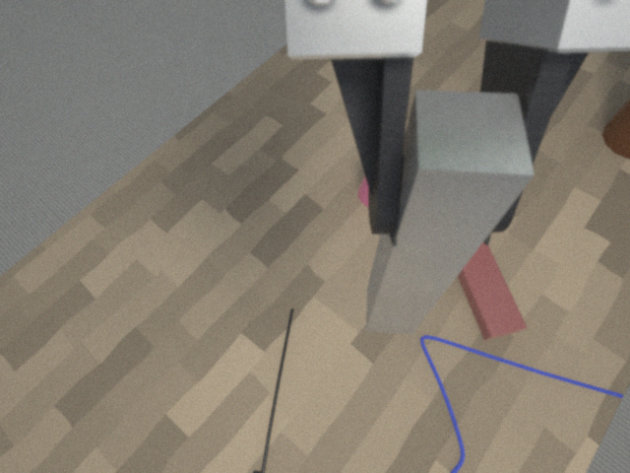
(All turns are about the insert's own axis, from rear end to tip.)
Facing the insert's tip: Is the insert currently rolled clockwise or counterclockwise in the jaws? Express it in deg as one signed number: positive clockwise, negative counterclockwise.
-5.2

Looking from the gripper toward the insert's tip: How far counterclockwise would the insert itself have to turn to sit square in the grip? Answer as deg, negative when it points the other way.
5.2

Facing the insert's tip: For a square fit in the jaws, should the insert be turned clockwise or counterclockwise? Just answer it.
Clockwise

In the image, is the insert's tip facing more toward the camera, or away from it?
Away

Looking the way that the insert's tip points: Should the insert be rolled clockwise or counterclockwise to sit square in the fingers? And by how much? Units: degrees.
5.2° counterclockwise
